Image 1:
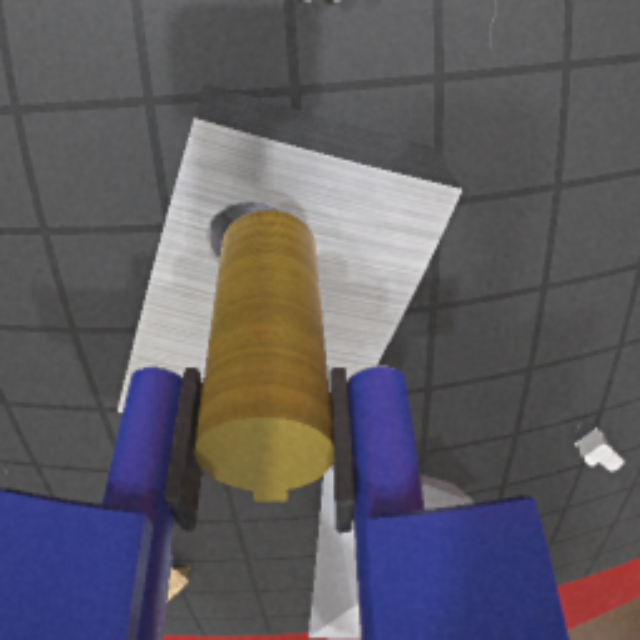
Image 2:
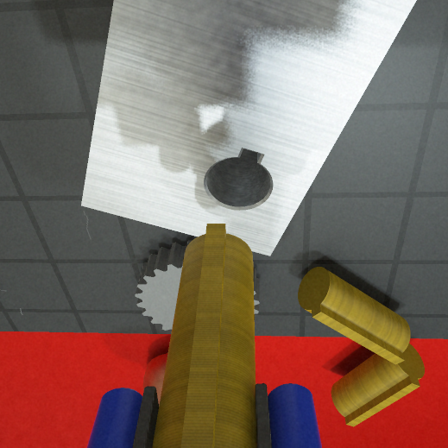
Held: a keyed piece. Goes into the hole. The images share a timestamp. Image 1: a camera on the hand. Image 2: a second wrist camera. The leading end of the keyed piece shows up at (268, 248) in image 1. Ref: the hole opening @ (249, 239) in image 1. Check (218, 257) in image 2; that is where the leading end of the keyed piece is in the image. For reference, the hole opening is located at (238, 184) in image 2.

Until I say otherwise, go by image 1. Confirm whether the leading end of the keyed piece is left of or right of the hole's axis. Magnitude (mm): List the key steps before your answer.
Tip at (268, 248), hole at (249, 239)
Gap along the axis ≈ 17.8 mm
Pushed straight in, it lands at (267, 203)
Its miss has a component of 17.8 px right
Scale that way ≈ 4.72 px/mm
Offset = 17.8 / 4.72 = 3.8 mm
=> Right, 3.8 mm

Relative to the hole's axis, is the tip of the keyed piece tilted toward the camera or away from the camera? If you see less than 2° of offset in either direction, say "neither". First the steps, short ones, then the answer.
Tip at (268, 248)
30 mm back along its center line: (266, 366)
If it were straight, that would be at (272, 358)
The difference has a component of 8.3 px away from the camera
At about 4.89 px/mm, that's 8.3 / 4.89 = 1.7 mm
Its back end leans asin(1.7 / 30) = 3° that way, so its tip points toward the camera
=> Toward

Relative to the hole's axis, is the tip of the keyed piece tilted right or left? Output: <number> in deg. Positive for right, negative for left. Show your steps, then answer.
Tip at (268, 248)
30 mm back along its center line: (266, 366)
If it were straight, that would be at (272, 358)
The difference has a component of 6.3 px left
At about 7.05 px/mm, that's 6.3 / 7.05 = 0.9 mm
Its back end leans asin(0.9 / 30) = 2° that way, so its tip points right
=> 2

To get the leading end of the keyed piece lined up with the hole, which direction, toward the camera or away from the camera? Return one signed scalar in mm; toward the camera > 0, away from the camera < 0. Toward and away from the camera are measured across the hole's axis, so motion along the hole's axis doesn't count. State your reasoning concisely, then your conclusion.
Image 1: tip at (268, 248), hole at (249, 239)
Image 2: tip at (218, 257), hole at (238, 184)
Let g be the gap along the axis, d the offset away from image 1's camera, and s the offset to the right in image 1
s ≈ 3.8 mm
In image 1 it looks 1.5 mm out along the axis: 0.53 g + 0.85 d - 0.02 s = 1.5
In image 2 it looks 18.5 mm out along the axis: 0.65 g - 0.76 d + 0.01 s = 18.5
Solving: g = 17.7 mm, d = -9.2 mm
=> -9.2

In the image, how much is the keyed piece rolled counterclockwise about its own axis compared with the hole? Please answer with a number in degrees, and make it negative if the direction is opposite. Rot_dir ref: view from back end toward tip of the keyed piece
20

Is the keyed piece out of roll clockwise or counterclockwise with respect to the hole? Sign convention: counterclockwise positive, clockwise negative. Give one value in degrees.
20
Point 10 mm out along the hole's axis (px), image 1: (249, 265)
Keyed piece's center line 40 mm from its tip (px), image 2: (205, 437)
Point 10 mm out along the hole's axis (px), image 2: (236, 210)
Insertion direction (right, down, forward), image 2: [0.06, -0.56, 0.83]
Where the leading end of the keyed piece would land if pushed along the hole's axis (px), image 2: (224, 208)

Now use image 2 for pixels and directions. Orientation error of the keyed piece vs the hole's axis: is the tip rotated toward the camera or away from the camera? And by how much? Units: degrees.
Away, 3°

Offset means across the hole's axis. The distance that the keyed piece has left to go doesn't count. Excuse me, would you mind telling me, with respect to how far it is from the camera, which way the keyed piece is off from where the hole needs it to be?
Too far from the camera

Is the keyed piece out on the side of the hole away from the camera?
Yes

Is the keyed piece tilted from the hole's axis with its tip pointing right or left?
Left

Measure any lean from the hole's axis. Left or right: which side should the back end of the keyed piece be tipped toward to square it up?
Left
